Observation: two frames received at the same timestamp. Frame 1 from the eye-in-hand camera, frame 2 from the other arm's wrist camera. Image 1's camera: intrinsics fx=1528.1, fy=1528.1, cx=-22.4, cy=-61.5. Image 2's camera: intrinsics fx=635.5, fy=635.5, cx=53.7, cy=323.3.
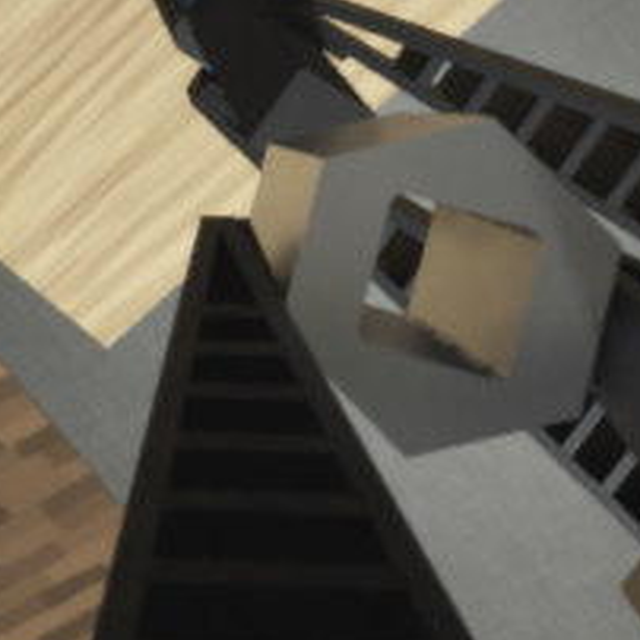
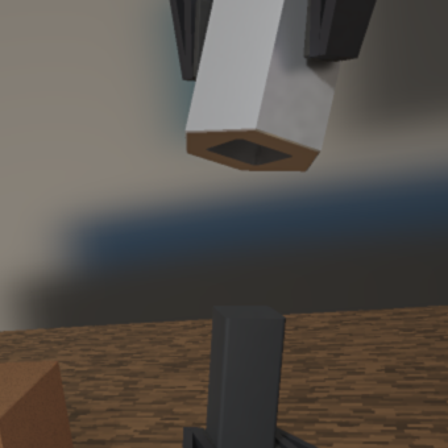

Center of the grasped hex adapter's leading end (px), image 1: [364, 241]
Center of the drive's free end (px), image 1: [313, 130]
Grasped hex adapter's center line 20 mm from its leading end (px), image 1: [401, 260]
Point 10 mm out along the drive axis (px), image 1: [330, 155]
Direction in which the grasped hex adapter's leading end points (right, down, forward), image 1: [0.07, 0.10, 0.99]
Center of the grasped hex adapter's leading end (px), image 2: [248, 152]
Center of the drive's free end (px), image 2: [248, 311]
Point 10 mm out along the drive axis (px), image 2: [251, 266]
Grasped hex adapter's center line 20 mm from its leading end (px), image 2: [269, 56]
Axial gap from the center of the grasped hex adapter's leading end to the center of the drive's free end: 33.4 mm
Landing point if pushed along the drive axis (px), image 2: [237, 311]
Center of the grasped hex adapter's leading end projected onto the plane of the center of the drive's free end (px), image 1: [302, 144]
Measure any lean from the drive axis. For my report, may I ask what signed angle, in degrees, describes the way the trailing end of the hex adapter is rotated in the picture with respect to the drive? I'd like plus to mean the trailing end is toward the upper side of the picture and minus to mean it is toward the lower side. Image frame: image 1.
+17°
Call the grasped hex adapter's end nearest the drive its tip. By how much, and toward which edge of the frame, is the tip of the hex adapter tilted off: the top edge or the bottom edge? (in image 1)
17° toward the bottom edge
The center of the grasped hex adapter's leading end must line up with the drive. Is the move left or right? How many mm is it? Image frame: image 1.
1.4 mm right
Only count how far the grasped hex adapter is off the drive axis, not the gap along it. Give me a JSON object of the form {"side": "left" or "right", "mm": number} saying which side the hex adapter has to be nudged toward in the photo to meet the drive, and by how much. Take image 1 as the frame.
{"side": "right", "mm": 1.4}
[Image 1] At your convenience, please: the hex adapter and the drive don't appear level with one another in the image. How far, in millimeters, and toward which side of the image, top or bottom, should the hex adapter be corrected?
Toward the top, 1.9 mm
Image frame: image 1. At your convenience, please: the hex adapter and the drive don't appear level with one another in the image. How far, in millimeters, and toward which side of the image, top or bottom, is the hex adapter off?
Toward the bottom, 1.9 mm
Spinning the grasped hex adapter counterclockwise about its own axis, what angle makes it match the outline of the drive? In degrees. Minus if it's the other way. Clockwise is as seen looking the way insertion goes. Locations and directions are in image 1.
-17
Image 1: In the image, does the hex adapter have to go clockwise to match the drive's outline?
Yes.
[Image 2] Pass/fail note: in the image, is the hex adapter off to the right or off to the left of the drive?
Off to the left
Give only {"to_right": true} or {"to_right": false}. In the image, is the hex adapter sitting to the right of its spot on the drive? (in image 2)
{"to_right": false}
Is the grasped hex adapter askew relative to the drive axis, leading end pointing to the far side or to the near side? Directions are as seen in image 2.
Near side
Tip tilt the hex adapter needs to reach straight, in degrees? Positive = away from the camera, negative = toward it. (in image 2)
+15°
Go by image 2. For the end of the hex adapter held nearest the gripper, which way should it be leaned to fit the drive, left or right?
left
